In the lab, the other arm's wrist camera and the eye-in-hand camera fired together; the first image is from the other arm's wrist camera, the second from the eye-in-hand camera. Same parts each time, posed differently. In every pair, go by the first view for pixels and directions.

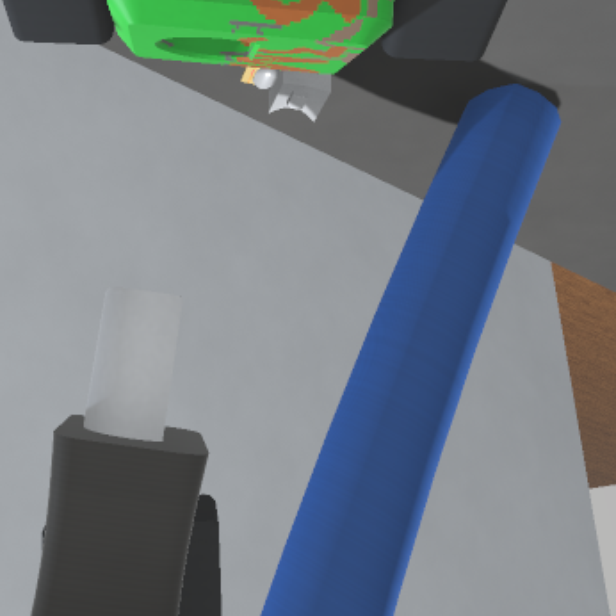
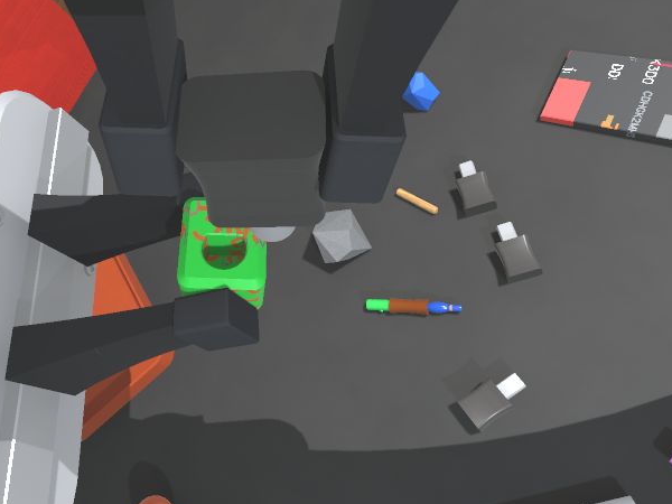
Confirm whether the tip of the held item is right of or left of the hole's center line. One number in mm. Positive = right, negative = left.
-4.0

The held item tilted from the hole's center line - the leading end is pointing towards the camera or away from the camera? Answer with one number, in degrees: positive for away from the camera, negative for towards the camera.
8.1

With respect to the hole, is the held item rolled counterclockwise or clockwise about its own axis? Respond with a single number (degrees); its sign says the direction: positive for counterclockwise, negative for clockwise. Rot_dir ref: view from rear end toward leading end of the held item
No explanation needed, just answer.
0.0

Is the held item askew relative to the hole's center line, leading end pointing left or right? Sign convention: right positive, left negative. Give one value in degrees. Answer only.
3.3
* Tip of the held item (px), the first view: (154, 293)

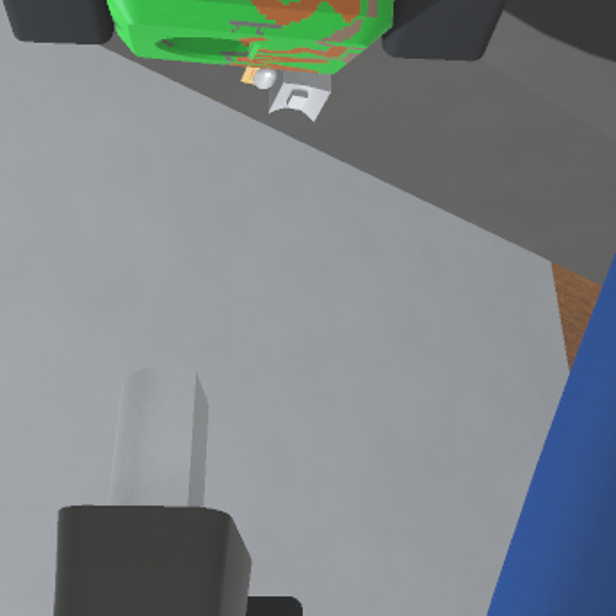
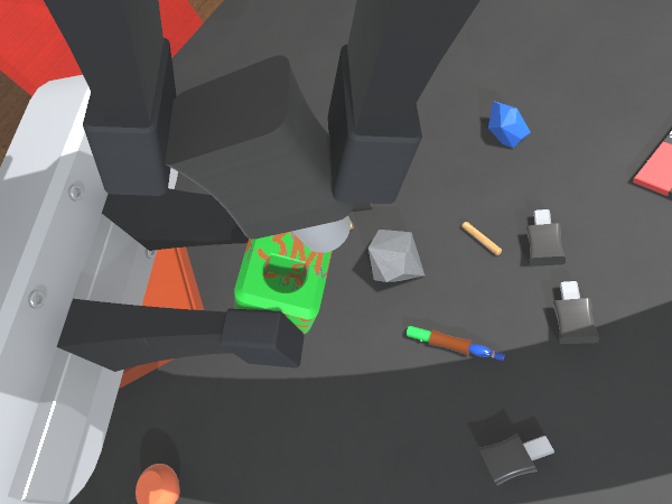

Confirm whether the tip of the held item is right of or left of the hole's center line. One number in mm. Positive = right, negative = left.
-1.3

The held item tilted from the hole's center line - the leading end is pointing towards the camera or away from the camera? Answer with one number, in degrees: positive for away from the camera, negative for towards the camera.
31.9

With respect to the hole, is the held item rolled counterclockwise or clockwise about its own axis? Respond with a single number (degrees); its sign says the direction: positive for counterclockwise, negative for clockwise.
12.9

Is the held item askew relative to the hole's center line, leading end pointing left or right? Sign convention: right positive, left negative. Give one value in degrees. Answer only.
-0.7
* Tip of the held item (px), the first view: (173, 385)
